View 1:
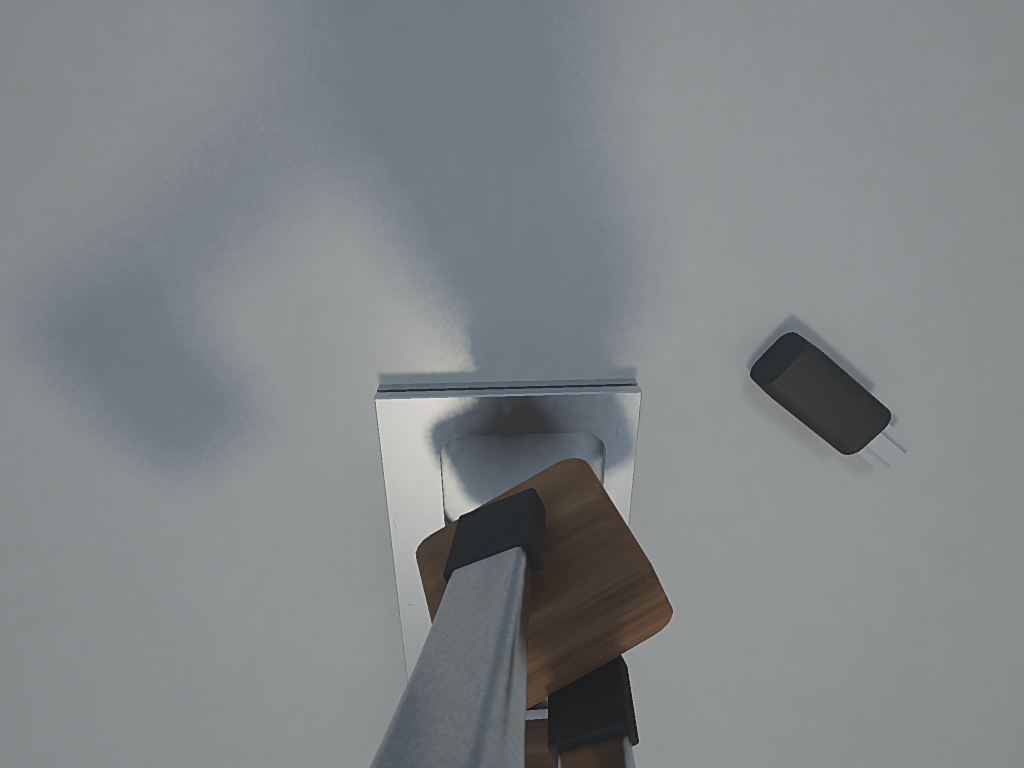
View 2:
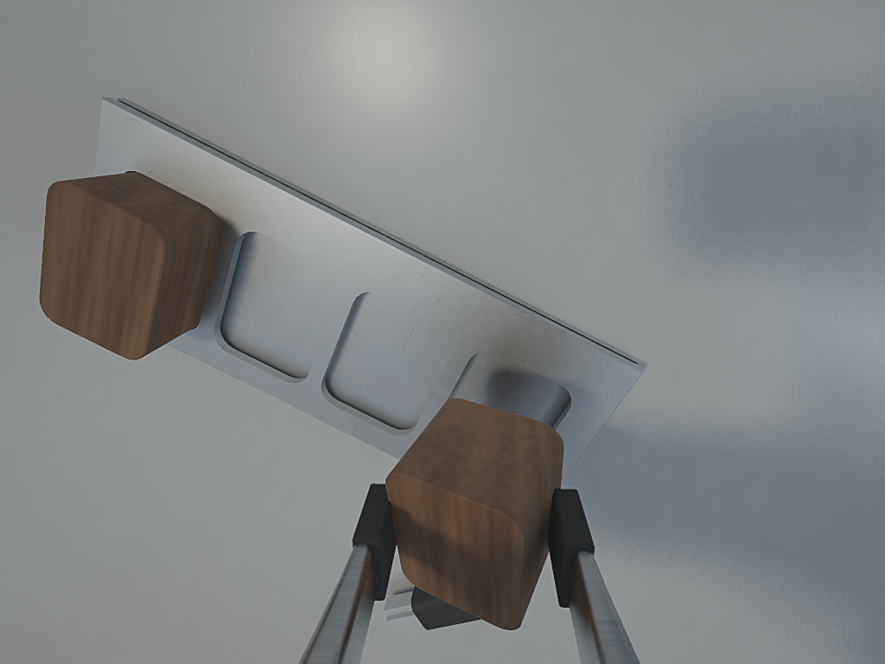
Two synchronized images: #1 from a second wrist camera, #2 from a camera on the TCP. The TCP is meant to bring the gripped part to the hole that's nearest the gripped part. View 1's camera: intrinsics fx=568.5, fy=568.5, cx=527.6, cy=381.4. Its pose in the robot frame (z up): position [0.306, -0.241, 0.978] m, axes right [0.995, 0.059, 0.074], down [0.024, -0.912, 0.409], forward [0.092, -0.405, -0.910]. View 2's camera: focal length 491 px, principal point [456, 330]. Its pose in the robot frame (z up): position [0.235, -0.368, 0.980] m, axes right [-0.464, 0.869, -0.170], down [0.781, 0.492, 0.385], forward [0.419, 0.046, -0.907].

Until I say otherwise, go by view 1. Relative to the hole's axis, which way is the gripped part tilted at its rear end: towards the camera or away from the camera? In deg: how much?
14 degrees away
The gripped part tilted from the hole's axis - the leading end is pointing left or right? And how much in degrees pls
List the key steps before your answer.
Leading end at [521, 534]
20 mm back along its center line: [551, 605]
If it were straight, that would be at [527, 596]
The difference has a component of 23.6 px right
At about 4.67 px/mm, that's 23.6 / 4.67 = 5.1 mm
Its rear end leans asin(5.1 / 20) = 15° that way, so its leading end points left
Answer: 15 degrees left
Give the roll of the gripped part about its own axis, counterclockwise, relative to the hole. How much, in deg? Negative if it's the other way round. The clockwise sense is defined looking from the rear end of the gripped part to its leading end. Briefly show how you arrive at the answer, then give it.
Across its leading end, its midline runs from [441, 580] to [600, 489]
Matched to the hole, that would run from [430, 558] to [603, 513]
So it's rolled about 25° counterclockwise
Answer: 25
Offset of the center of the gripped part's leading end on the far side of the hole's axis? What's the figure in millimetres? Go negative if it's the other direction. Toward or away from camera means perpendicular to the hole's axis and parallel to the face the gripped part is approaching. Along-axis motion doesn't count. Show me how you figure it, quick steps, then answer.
View 1: leading end at [521, 534], hole at [523, 488]
View 2: leading end at [501, 470], hole at [495, 423]
Let g be the gap along the axis, d the offset away from view 1's camera, and s the offset to the right in view 1
s ≈ -2.0 mm
In view 1 it looks 10.9 mm out along the axis: 0.57 g + 0.82 d + 0.01 s = 10.9
In view 2 it looks 12.5 mm out along the axis: 0.56 g - 0.19 d + 0.81 s = 12.5
Solving: g = 24.1 mm, d = -3.4 mm
Answer: -3.4
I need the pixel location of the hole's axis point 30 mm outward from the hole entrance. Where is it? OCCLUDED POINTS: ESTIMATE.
[532, 562]
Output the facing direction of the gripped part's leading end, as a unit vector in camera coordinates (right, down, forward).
[-0.34, -0.56, 0.75]
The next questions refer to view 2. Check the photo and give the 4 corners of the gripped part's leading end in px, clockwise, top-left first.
[443, 393], [564, 428], [555, 541], [453, 502]
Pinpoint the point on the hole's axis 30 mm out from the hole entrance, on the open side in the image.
[484, 484]
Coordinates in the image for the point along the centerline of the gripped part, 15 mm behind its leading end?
[478, 510]
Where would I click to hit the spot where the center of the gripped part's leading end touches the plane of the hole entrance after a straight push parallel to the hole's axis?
[507, 422]
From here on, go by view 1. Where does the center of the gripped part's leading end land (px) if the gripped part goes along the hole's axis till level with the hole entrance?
[515, 479]
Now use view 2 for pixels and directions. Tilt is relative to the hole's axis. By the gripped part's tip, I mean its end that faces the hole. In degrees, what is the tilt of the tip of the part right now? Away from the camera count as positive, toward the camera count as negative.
-11°
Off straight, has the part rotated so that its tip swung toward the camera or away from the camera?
Toward the camera
